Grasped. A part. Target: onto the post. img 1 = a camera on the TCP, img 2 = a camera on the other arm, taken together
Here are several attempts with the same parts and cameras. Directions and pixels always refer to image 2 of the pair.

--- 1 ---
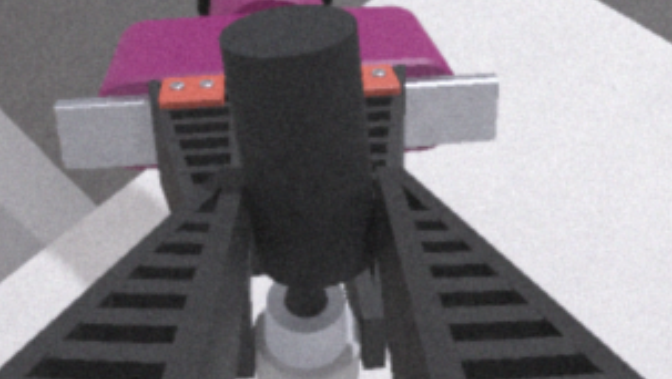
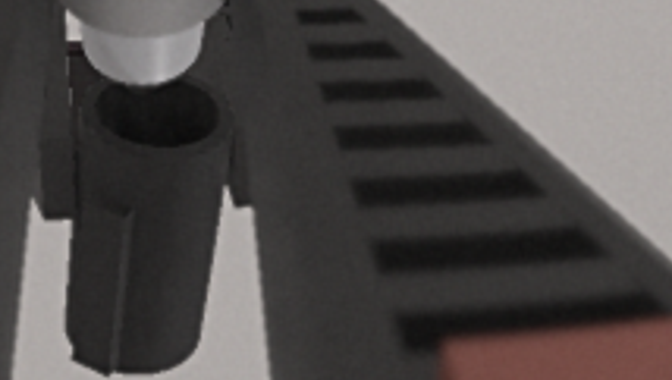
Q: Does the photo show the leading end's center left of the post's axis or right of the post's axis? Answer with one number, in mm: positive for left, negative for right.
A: -2.1

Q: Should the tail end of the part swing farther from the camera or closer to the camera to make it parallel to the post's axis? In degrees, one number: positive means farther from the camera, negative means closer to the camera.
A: 16

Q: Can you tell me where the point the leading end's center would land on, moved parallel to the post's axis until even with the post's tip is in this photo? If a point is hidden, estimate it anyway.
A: (158, 78)

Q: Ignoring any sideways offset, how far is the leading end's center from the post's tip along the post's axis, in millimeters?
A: 6.4 mm

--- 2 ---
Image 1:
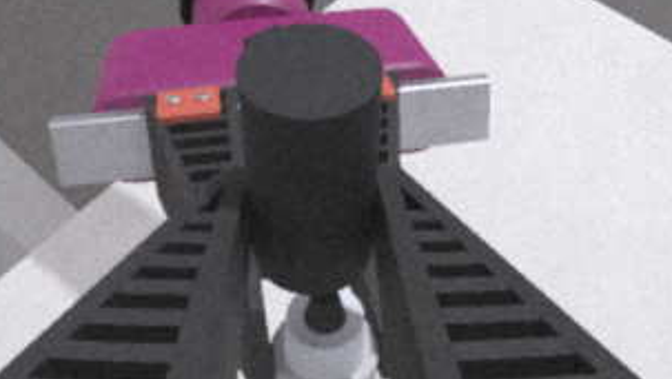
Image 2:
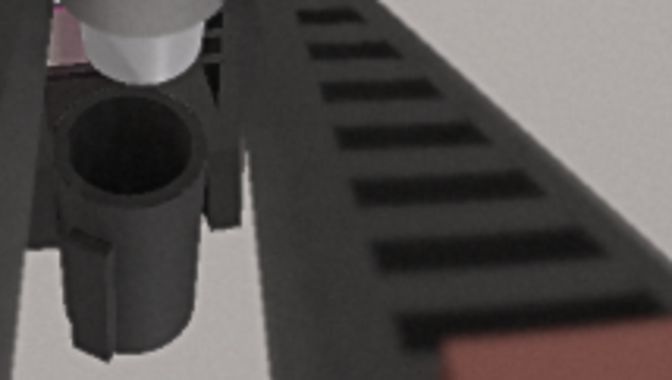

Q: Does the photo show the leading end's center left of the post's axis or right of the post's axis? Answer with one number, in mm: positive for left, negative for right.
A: 1.6

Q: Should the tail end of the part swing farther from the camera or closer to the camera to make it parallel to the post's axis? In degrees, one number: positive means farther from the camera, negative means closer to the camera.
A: 0

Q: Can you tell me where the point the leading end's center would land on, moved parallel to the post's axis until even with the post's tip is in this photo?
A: (128, 101)

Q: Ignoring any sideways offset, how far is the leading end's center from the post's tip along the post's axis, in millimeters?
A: 8.7 mm
